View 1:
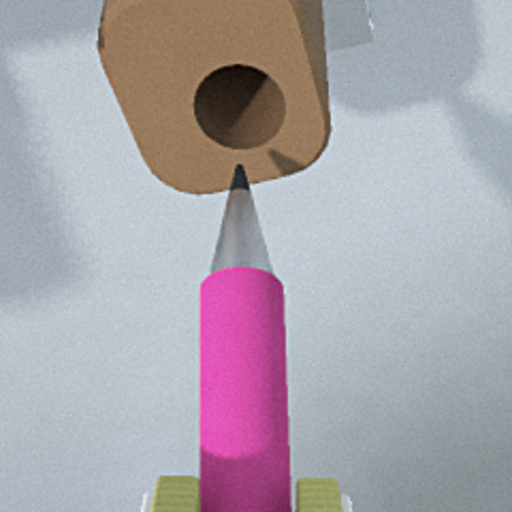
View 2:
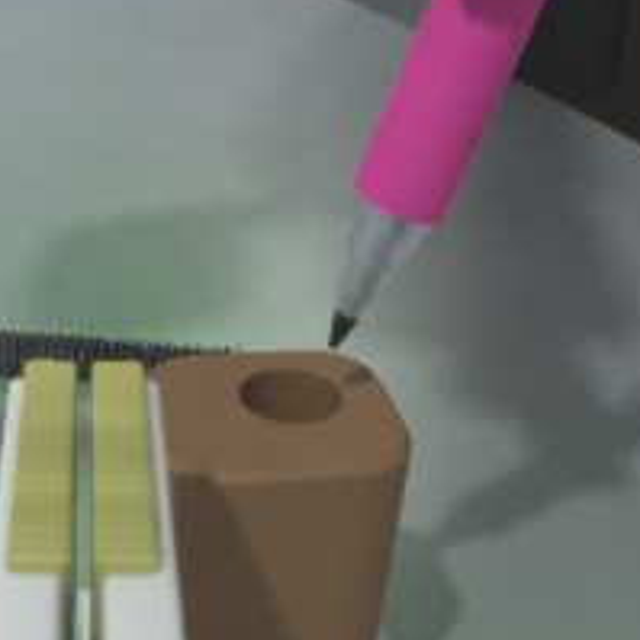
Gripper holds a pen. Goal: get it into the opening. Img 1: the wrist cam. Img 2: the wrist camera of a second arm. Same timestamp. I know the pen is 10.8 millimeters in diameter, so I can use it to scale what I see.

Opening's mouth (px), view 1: (239, 108)
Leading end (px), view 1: (239, 166)
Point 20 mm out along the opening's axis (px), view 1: (237, 198)
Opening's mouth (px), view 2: (291, 395)
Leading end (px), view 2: (332, 346)
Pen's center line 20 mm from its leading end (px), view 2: (399, 197)
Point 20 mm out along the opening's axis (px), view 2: (305, 243)
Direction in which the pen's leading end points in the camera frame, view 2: [-0.31, 0.80, 0.52]
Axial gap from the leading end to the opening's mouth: 7.2 mm
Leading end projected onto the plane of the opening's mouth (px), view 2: (326, 398)
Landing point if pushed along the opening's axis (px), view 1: (240, 136)

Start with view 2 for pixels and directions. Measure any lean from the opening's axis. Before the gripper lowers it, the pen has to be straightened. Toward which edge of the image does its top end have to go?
Left

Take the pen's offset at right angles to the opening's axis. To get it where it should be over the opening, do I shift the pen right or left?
left

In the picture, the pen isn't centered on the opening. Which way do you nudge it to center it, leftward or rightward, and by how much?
Leftward, 4.2 mm

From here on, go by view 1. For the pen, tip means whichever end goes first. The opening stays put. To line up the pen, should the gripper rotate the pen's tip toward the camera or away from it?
Rotate the tip 16° away from the camera.

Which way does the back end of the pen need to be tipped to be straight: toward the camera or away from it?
The back end needs to be tipped toward the camera.

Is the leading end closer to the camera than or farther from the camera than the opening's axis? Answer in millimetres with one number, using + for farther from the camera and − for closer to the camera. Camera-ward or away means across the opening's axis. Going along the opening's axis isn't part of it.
+4.2

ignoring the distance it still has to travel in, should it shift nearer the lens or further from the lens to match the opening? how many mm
nearer the lens, 4.2 mm
